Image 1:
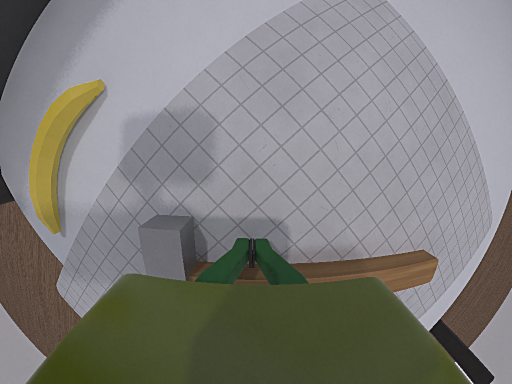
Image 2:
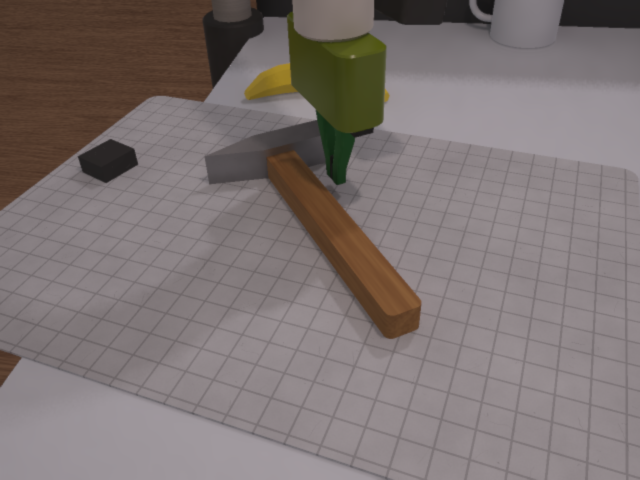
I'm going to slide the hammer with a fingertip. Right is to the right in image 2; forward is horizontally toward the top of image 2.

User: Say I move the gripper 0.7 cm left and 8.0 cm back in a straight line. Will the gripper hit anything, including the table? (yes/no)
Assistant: yes
